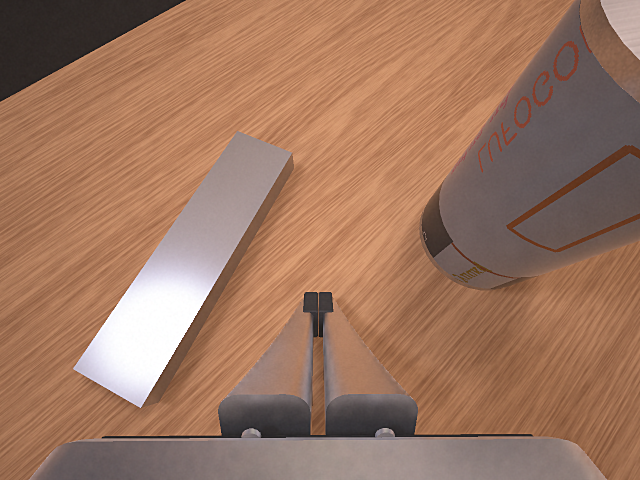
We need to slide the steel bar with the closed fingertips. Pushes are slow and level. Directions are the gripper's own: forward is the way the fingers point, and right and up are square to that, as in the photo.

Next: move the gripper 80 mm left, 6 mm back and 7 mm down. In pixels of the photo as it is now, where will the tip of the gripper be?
(155, 323)

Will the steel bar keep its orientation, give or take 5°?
No

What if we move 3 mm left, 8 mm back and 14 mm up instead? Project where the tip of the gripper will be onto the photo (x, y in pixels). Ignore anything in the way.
(311, 287)

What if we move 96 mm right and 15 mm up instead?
(514, 276)

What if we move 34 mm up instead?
(318, 240)

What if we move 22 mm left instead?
(274, 304)
